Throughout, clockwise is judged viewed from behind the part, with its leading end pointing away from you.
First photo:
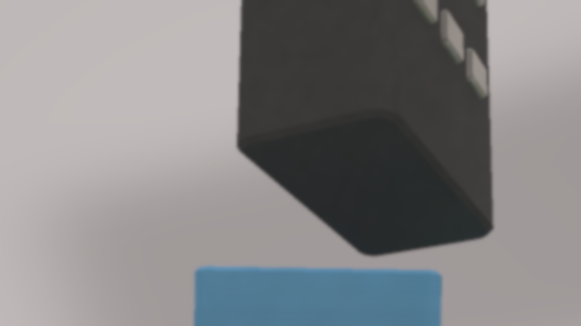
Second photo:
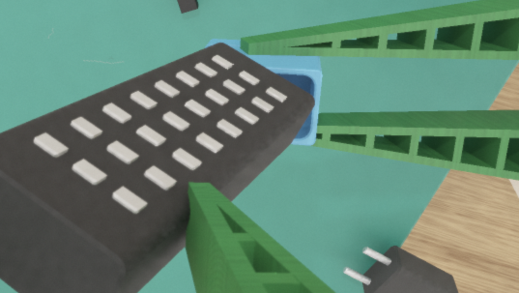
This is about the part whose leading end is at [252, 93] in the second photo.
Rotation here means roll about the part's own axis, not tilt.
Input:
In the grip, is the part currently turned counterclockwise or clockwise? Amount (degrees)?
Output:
Clockwise, 24 degrees
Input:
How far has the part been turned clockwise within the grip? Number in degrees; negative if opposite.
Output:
+24
